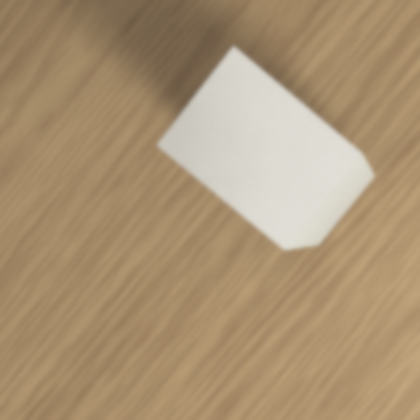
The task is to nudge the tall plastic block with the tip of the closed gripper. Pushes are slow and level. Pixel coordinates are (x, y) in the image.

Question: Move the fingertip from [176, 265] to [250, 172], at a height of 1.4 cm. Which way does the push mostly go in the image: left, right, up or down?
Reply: up

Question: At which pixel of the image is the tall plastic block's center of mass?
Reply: [283, 163]

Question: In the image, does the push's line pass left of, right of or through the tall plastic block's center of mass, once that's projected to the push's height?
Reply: Left of it

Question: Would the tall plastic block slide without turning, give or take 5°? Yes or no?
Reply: No
